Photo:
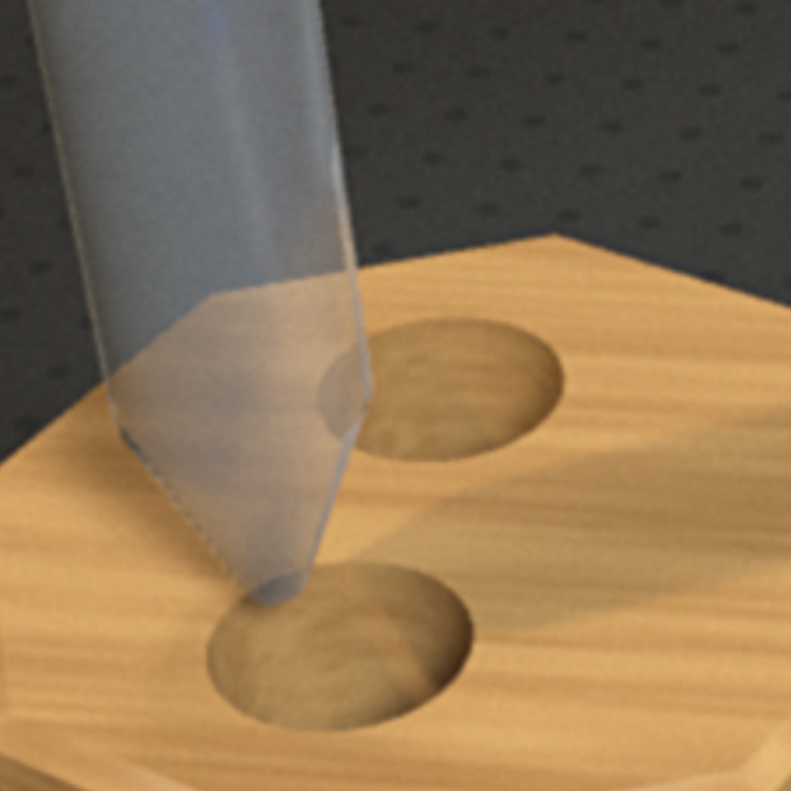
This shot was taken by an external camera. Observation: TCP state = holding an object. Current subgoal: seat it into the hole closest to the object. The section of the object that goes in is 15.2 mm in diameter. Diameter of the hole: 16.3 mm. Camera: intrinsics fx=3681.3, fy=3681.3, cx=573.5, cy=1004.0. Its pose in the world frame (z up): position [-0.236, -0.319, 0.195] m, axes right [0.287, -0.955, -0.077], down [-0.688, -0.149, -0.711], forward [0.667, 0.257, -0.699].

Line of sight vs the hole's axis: 51.6 degrees
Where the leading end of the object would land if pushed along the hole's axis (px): (279, 614)
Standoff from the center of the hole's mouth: 2.2 mm
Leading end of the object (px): (275, 585)

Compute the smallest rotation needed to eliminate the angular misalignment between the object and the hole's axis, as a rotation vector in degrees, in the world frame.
[1, -1, 0]
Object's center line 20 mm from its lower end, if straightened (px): (227, 307)

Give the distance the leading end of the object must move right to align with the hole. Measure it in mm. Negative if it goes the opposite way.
3.3

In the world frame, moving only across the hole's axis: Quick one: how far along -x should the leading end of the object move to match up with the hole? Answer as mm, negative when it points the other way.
2.0
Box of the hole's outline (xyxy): [206, 561, 473, 732]

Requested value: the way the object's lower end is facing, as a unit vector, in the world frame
[-0.02, -0.01, -1.00]
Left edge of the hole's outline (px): (206, 665)
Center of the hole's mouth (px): (339, 644)
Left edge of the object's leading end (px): (244, 590)

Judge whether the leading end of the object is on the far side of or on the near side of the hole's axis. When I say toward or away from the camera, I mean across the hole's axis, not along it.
Far side

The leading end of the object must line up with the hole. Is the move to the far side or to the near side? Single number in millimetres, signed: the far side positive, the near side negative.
-3.8

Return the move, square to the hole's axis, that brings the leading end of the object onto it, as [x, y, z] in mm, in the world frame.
[-2.0, -4.6, 0.0]
